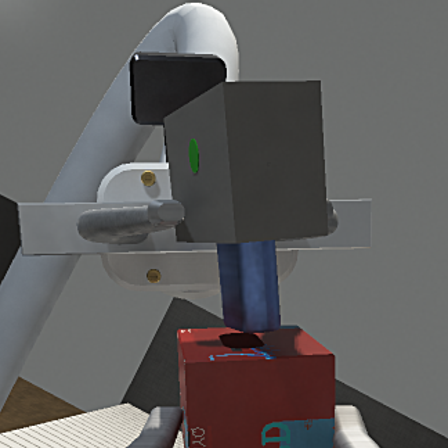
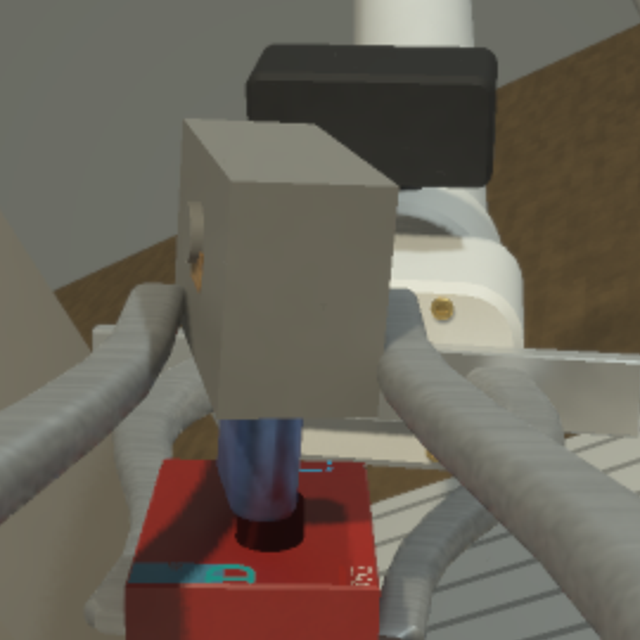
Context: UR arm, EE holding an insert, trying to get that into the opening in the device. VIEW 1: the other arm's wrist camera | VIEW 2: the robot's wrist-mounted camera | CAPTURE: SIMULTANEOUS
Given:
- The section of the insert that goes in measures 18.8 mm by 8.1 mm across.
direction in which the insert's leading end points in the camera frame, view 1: [0.07, 0.96, 0.26]
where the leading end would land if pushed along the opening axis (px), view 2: (254, 511)
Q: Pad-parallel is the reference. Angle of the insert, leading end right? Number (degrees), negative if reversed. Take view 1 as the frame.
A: 3
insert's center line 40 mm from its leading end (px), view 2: (277, 175)
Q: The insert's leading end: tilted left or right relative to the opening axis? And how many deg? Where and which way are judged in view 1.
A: right, 3°
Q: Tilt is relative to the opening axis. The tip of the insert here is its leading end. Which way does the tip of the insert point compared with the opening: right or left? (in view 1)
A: Right
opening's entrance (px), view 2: (270, 517)
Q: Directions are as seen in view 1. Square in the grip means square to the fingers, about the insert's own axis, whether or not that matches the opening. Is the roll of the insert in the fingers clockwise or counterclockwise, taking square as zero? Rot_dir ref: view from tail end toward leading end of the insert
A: counterclockwise
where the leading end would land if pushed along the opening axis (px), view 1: (251, 341)
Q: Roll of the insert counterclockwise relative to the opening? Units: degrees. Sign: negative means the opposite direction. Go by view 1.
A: 13
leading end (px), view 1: (251, 327)
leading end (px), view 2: (255, 489)
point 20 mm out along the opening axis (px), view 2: (272, 364)
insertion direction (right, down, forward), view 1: [0.01, 0.96, 0.28]
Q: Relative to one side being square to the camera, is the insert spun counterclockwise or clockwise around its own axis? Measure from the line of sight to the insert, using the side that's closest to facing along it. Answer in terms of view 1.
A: counterclockwise
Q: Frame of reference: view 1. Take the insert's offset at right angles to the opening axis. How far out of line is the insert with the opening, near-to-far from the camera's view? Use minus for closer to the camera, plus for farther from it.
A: -1.6 mm
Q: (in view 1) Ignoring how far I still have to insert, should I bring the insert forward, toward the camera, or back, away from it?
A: I should bring it back.
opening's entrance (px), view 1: (240, 340)
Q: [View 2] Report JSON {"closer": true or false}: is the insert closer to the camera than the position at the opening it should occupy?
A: {"closer": false}
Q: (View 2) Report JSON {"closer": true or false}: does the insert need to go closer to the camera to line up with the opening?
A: {"closer": true}
